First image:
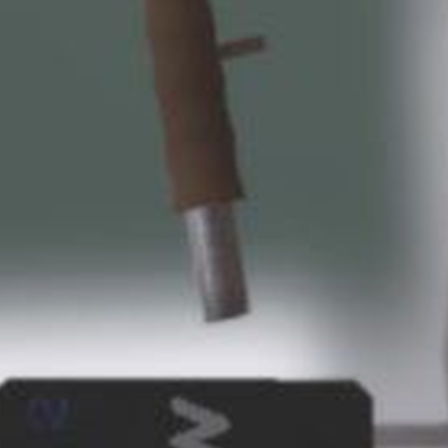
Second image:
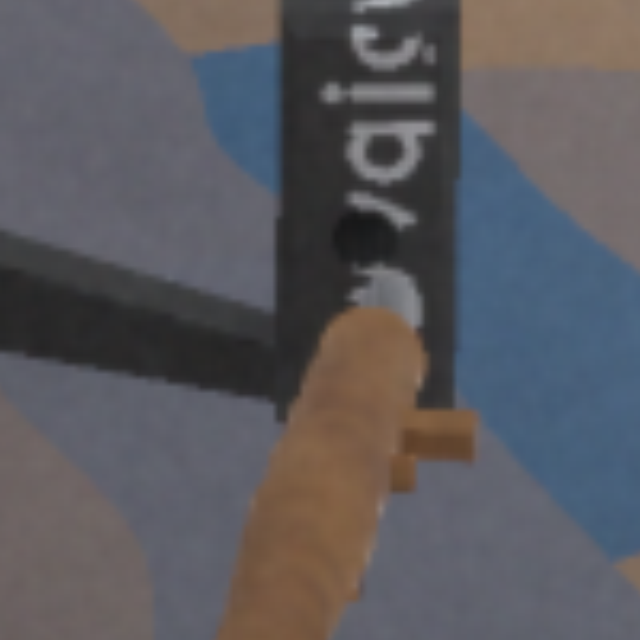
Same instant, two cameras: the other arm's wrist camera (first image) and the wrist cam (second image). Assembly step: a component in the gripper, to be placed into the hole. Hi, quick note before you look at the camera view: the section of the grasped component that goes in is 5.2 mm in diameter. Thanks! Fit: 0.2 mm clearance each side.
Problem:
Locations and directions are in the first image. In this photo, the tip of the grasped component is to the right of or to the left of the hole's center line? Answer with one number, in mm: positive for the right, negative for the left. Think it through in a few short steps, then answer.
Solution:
Tip at (227, 318), hole at (195, 378)
Gap along the axis ≈ 5.6 mm
Pushed straight in, it lands at (225, 378)
Its miss has a component of 30.1 px to the right
Scale that way ≈ 9.68 px/mm
Offset = 30.1 / 9.68 = 3.1 mm
So: 3.1
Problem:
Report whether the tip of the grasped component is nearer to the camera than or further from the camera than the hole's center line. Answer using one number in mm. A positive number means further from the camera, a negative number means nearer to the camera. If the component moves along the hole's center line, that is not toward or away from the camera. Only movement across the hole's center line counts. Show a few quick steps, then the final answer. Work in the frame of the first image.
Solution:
The first image: tip at (227, 318), hole at (195, 378)
The second image: tip at (390, 307), hole at (365, 237)
Let g be the gap along the axis, d the offset away from the first image's camera, and s the offset to the right in the first image
s ≈ 3.1 mm
In the first image it looks 5.6 mm out along the axis: 1.0 g - 0.01 d = 5.6
In the second image it looks 2.1 mm across the axis (right is positive): 1.0 d + 0.09 s = 2.1
Solving: g = 5.6 mm, d = 1.8 mm
So: 1.8
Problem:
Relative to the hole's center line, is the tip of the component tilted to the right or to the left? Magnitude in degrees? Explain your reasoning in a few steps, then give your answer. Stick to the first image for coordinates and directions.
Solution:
Tip at (227, 318)
30 mm back along its center line: (182, 41)
If it were straight, that would be at (237, 43)
The difference has a component of 54.5 px to the left
At about 8.44 px/mm, that's 54.5 / 8.44 = 6.5 mm
Its tail end leans asin(6.5 / 30) = 13° that way, so its tip points to the right
So: 13° right
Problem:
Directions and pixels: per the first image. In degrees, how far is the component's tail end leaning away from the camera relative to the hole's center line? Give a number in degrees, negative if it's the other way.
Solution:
-7
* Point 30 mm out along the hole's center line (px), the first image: (209, 86)
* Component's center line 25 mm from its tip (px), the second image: (344, 435)
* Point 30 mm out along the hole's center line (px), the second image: (360, 465)
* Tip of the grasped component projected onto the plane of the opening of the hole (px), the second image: (390, 270)
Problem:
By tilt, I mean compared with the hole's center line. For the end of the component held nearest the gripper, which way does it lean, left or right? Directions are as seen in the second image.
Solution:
left
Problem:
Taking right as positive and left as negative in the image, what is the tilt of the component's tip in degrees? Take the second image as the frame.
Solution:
7°
